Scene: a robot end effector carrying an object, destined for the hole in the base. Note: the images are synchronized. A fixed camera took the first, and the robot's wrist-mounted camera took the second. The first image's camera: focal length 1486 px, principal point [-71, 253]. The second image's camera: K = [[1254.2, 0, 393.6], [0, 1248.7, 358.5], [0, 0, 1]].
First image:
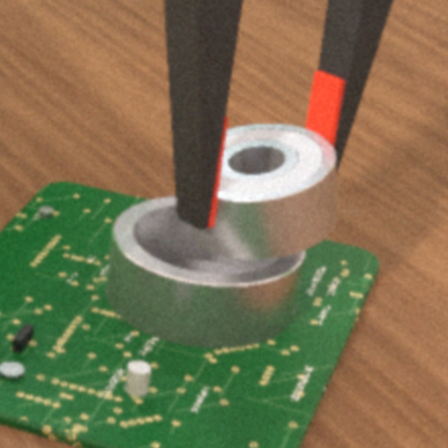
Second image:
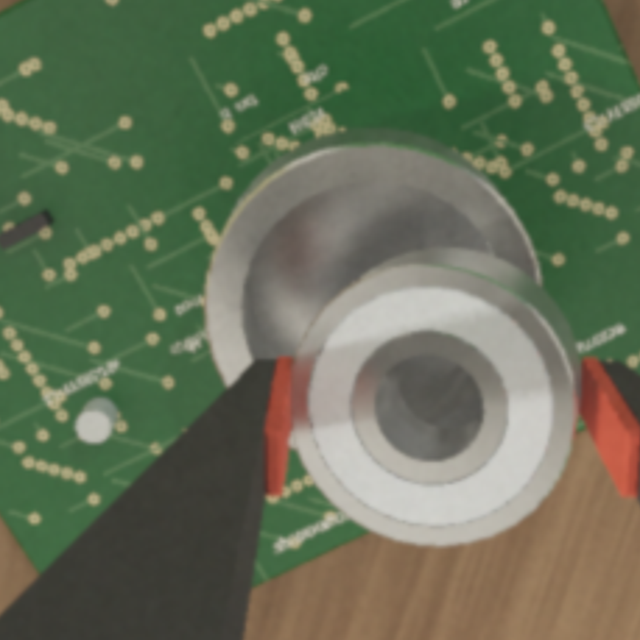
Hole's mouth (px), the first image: [207, 237]
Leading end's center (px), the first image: [262, 218]
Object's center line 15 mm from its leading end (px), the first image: [256, 160]
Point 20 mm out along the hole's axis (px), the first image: [218, 157]
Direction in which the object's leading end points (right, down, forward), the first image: [0.19, 0.83, 0.52]
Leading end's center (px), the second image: [447, 379]
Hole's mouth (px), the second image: [374, 313]
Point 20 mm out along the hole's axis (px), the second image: [377, 359]
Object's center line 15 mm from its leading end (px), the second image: [428, 409]
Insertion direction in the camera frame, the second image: [-0.03, -0.30, 0.95]
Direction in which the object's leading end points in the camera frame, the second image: [0.18, -0.21, 0.96]
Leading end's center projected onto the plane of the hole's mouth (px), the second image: [444, 366]
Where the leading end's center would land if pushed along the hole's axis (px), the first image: [258, 239]
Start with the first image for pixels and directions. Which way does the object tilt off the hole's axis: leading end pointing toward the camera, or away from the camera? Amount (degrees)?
Away, 7°
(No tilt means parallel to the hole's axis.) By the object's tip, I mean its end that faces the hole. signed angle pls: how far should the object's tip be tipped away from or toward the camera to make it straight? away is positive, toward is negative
-7°
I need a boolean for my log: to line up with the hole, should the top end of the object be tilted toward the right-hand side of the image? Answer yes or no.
yes
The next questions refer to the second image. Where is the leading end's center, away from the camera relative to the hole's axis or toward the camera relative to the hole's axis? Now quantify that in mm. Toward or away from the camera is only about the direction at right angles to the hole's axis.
Away, 8.6 mm
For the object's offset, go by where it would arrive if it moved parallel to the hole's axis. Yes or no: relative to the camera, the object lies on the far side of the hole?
Yes
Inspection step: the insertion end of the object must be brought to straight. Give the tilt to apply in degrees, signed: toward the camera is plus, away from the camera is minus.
7°
